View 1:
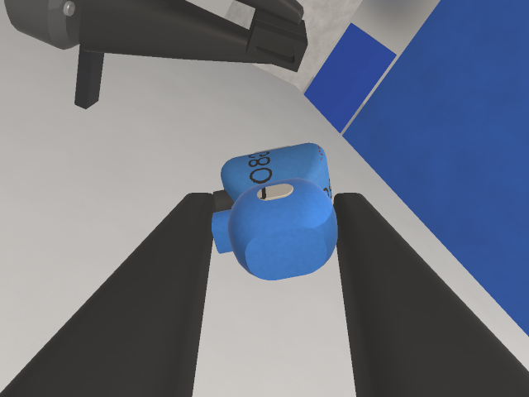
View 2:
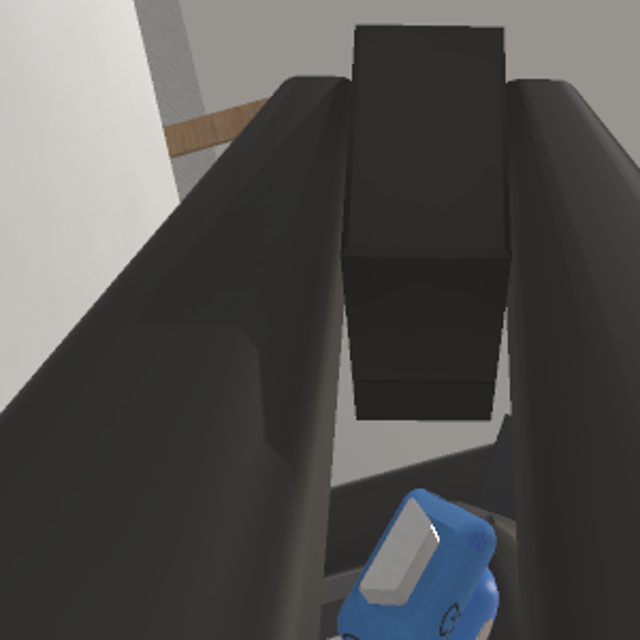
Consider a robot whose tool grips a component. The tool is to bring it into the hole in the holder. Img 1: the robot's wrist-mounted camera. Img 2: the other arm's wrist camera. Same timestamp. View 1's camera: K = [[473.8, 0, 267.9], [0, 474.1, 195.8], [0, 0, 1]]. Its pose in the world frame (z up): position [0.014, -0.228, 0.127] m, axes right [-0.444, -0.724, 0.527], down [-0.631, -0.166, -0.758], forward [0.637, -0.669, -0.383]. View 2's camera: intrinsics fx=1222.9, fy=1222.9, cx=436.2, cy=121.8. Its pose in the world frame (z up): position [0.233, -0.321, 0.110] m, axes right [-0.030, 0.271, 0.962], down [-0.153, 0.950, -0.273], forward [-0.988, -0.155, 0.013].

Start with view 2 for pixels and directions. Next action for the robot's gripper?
Tilt the component's rear end 10 degrees to the left, pivoting on its tip. Turn it 29 degrees clockwise, as seen from its rear end. Move the component 3 mm to the right. Then guide it straight in.
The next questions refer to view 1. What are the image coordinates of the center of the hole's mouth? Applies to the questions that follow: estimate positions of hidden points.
[276, 50]
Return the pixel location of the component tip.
[273, 157]
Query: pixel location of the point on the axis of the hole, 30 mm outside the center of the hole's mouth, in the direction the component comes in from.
[276, 91]
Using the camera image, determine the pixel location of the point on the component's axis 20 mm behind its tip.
[279, 201]
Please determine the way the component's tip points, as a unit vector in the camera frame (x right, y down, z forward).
[-0.04, -0.48, 0.88]
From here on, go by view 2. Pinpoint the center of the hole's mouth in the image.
[425, 312]
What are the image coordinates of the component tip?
[399, 549]
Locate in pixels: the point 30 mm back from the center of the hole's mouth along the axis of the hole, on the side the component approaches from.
[423, 457]
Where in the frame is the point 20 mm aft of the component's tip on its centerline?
[426, 597]
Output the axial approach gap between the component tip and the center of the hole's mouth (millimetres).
58
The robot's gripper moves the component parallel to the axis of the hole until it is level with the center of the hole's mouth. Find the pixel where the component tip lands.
[392, 312]
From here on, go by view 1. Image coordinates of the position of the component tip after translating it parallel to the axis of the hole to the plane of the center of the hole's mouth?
[273, 57]
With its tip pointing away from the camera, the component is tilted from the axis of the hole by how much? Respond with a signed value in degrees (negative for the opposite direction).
+9
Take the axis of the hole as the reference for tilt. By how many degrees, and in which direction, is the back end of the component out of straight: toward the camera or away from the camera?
9°, toward the camera
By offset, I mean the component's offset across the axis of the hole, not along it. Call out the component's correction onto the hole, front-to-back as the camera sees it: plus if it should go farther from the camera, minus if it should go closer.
-2 mm
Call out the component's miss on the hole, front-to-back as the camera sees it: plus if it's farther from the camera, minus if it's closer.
+2 mm
